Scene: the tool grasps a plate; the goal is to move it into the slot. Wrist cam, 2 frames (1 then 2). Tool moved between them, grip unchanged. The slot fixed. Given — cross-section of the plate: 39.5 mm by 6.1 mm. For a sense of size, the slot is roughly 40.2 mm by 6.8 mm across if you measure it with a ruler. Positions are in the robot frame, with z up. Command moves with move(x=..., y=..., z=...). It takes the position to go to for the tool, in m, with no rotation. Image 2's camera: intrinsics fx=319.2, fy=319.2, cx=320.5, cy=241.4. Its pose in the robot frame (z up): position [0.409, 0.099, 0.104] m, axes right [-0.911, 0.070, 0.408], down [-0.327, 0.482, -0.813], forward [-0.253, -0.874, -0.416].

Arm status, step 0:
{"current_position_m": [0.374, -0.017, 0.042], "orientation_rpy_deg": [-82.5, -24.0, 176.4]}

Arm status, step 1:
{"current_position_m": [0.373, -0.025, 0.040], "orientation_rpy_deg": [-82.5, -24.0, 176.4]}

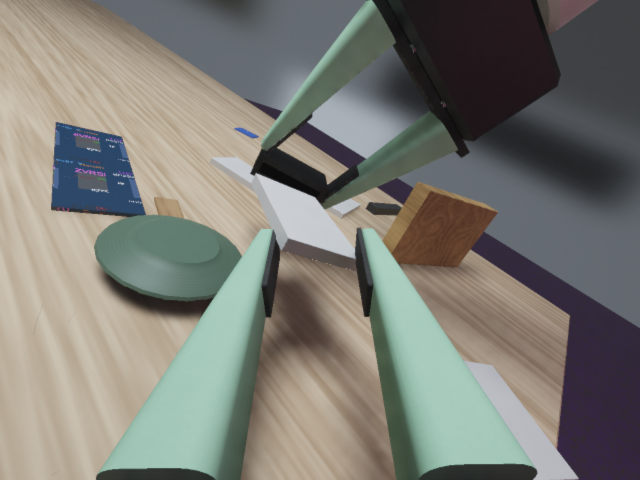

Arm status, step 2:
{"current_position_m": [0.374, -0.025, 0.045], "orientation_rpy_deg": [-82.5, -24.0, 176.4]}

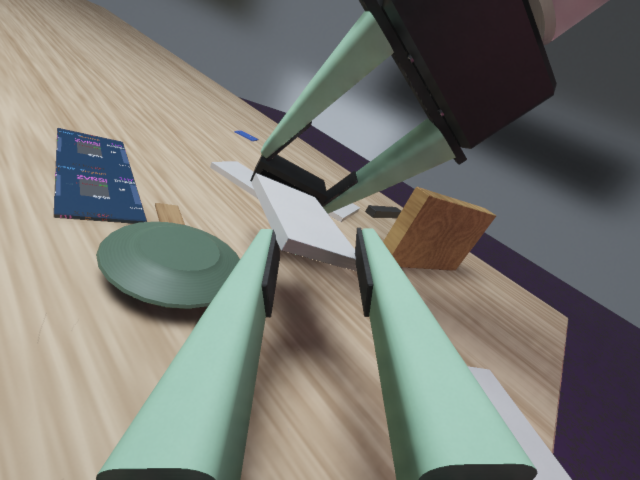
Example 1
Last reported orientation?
[-82.5, -24.0, 176.4]
